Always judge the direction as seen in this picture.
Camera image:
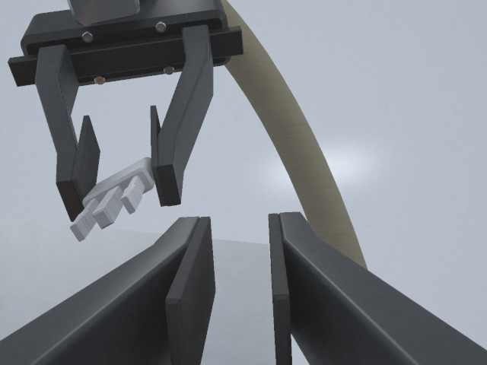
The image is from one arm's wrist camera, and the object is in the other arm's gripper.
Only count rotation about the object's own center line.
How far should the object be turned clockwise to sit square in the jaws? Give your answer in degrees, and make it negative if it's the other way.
20
